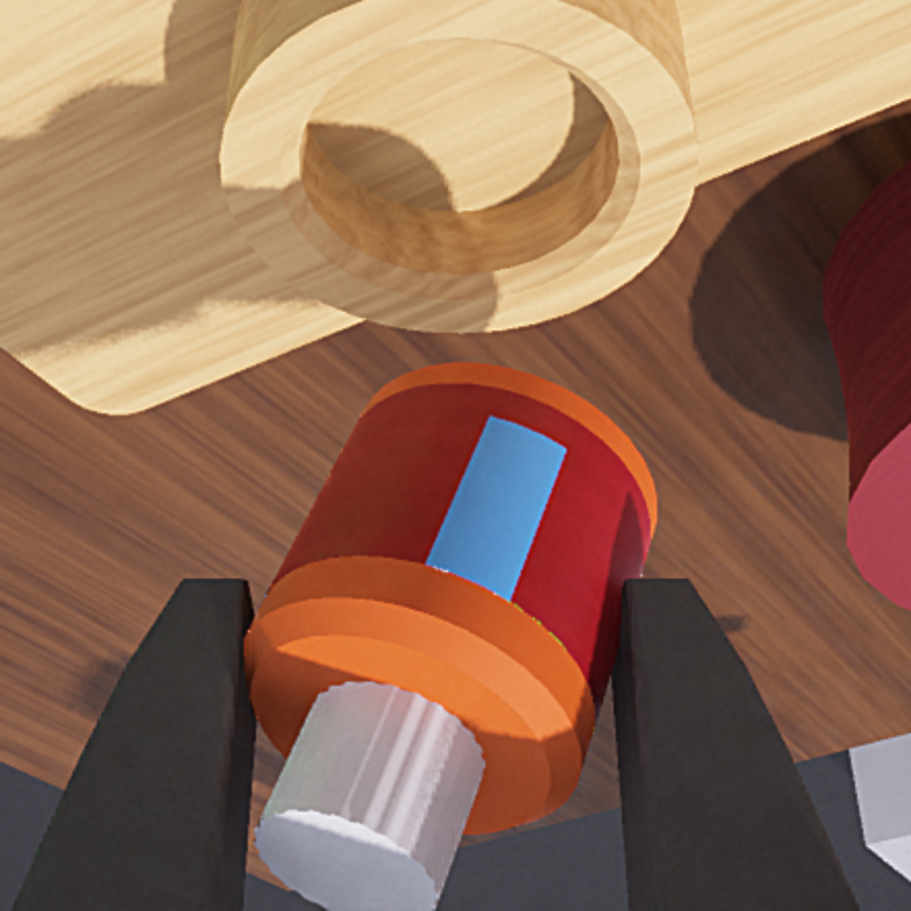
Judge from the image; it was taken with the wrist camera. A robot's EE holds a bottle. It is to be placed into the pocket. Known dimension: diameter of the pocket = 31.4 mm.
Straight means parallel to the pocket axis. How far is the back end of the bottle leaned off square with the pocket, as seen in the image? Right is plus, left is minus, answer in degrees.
-18°

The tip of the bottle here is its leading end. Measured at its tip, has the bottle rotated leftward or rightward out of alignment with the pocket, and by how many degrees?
Rightward, 18°

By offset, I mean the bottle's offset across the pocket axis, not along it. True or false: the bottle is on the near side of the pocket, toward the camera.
False

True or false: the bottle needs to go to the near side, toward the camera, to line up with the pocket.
True

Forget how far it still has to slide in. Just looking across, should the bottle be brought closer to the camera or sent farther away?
closer

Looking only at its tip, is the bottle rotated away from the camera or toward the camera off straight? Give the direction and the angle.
Away from the camera, 10°

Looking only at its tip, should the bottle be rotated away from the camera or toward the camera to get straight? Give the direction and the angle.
Toward the camera, 10°

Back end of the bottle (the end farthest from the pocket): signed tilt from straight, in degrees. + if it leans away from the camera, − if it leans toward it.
-10°

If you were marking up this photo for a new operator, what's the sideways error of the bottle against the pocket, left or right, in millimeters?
Right, 4 mm

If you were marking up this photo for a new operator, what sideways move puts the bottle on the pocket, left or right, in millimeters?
Left, 4 mm
